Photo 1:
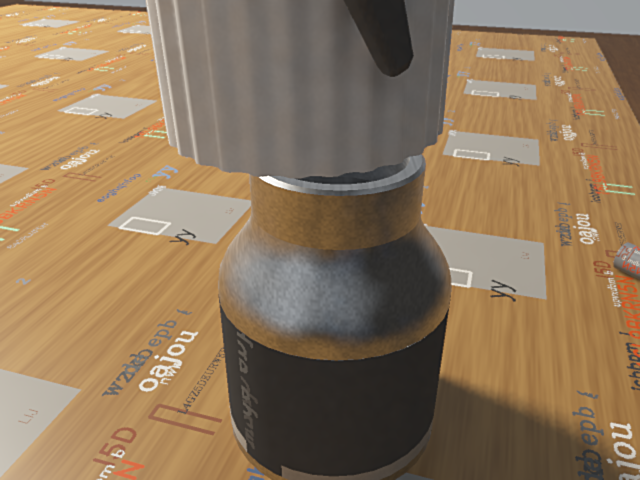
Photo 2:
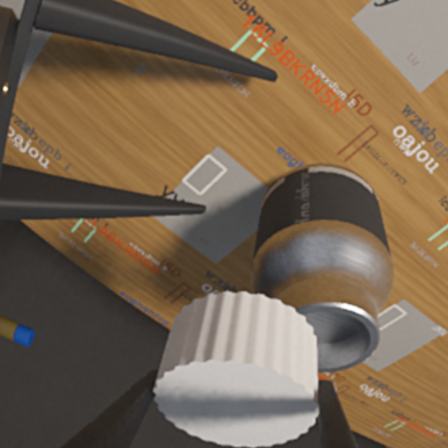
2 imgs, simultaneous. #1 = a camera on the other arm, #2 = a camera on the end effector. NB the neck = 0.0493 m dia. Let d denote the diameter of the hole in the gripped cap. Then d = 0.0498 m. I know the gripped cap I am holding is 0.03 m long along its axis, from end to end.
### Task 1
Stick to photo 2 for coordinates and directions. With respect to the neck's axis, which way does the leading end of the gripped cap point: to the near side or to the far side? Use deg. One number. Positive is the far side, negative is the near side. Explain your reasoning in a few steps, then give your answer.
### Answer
Leading end at [243, 343]
20 mm back along its center line: [237, 386]
If it were straight, that would be at [237, 387]
The difference has a component of 0.8 px to the near side
At about 1.58 px/mm, that's 0.8 / 1.58 = 0.5 mm
Its back end leans asin(0.5 / 20) = 1° that way, so its leading end points to the far side
Answer: +1
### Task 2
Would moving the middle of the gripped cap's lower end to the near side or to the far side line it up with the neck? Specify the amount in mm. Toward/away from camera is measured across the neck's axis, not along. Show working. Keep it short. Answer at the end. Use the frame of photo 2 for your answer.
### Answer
Photo 2: leading end at [243, 343], neck at [324, 342]
Photo 1: leading end at [305, 122], neck at [336, 154]
Let g be the gap along the axis, d the offset away from photo 2's camera, and s the offset to the right in photo 2
s ≈ -32.6 mm
In photo 2 it looks 0.1 mm out along the axis: 0.77 g + 0.63 d + 0.06 s = 0.1
In photo 1 it looks -6.5 mm across the axis (right is positive): 0.89 d - 0.46 s = -6.5
Solving: g = 22.4 mm, d = -24.2 mm
Answer: 24.2 mm to the far side
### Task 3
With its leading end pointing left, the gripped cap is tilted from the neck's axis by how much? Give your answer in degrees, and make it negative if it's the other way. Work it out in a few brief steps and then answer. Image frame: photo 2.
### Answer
Leading end at [243, 343]
20 mm back along its center line: [237, 386]
If it were straight, that would be at [237, 387]
The difference has a component of 0.3 px right
At about 2.92 px/mm, that's 0.3 / 2.92 = 0.1 mm
Its back end leans asin(0.1 / 20) = 0° that way
Answer: 0
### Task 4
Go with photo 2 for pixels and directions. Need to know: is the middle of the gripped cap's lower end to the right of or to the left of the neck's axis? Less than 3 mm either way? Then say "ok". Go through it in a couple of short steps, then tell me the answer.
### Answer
Leading end at [243, 343], neck at [324, 342]
Gap along the axis ≈ 22.4 mm
Pushed straight on, it lands at [249, 301]
Its miss has a component of 77.5 px left
Scale that way ≈ 2.38 px/mm
Offset = 77.5 / 2.38 = 32.6 mm
Answer: left
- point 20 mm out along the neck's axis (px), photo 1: [338, 82]
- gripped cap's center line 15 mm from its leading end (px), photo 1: [302, 45]
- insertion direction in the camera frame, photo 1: [0.00, 0.87, 0.50]
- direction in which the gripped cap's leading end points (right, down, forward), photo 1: [0.02, 0.86, 0.50]
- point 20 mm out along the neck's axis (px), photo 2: [325, 378]
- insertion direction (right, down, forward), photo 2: [0.02, -0.45, 0.89]
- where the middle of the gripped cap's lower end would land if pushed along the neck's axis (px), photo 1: [306, 221]
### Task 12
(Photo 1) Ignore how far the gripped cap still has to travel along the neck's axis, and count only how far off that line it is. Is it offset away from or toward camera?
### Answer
Toward
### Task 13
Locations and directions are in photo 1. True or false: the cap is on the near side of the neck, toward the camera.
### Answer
True
